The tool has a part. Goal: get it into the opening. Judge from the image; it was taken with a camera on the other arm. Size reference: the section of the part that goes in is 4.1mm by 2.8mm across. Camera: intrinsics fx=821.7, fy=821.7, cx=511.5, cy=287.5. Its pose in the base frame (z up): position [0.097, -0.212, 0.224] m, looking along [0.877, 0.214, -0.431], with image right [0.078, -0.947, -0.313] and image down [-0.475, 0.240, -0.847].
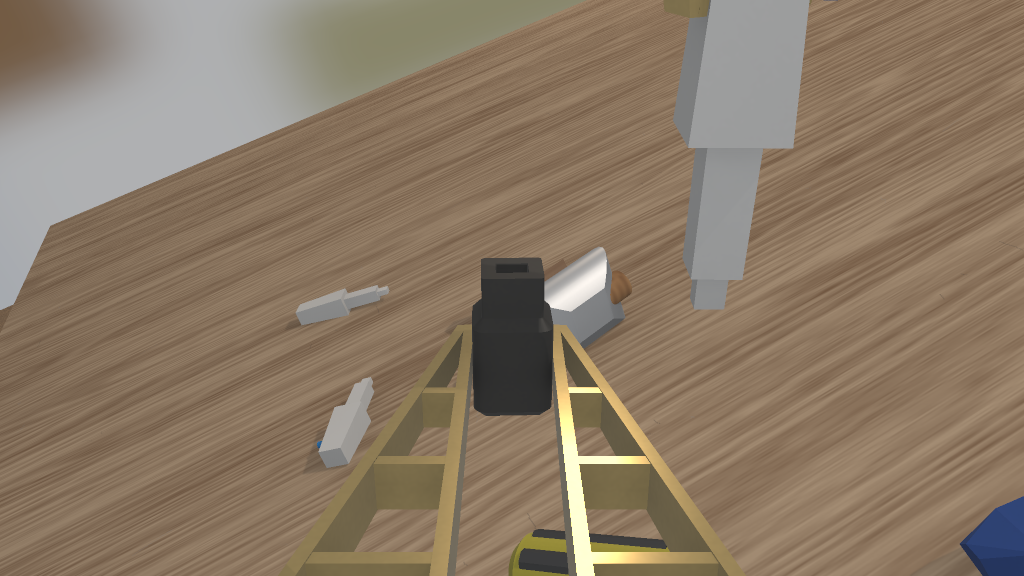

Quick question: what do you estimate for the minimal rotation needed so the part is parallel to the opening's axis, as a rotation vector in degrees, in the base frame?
[-1, 4, 1]
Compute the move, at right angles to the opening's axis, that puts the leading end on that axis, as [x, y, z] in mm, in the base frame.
[11.1, 26.5, 7.9]
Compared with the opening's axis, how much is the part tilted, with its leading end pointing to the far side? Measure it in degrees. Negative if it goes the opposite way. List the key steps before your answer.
If it were straight, the part would be seen about 65° from end-on
It's seen about 61° from end-on
Its rear end leans 65 - 61 = 4° to the near side, so its leading end points to the far side
So: +4
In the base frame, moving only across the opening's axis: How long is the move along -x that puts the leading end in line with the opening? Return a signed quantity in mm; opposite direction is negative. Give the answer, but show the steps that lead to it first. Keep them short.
Move right ≈ -28.1 mm, along [-0.05, -0.95, -0.31]
Move to the far side ≈ 9.9 mm, along [1.00, -0.02, -0.08]
x: -28.1 × -0.05 + 9.9 × 1.0 = 11.3 mm
So: -11.3
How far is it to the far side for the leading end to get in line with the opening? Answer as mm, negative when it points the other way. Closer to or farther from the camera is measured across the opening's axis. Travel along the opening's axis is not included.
+9.9
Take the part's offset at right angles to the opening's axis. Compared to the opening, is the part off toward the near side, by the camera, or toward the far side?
Toward the near side, 9.9 mm.
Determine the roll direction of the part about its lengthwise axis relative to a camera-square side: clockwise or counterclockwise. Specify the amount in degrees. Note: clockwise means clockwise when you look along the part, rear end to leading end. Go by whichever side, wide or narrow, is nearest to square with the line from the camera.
15 deg counterclockwise
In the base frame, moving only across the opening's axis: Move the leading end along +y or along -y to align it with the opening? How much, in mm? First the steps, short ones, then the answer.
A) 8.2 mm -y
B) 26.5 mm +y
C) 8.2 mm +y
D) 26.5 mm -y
Move right ≈ -28.1 mm, along [-0.05, -0.95, -0.31]
Move to the far side ≈ 9.9 mm, along [1.00, -0.02, -0.08]
y: -28.1 × -0.95 + 9.9 × -0.02 = 26.5 mm
So: B
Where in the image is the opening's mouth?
x=512, y=267
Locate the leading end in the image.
x=706, y=304
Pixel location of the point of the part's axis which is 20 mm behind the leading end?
x=725, y=166
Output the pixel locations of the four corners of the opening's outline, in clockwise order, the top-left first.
x=496, y=263, x=527, y=263, x=528, y=272, x=496, y=272
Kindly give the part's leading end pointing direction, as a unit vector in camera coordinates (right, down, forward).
[-0.01, 0.88, 0.48]
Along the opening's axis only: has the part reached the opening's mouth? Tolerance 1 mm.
yes
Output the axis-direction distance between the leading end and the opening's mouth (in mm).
0.3
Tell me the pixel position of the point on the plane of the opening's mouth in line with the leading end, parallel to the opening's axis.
x=706, y=306
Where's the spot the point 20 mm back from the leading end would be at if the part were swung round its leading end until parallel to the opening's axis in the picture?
x=722, y=162
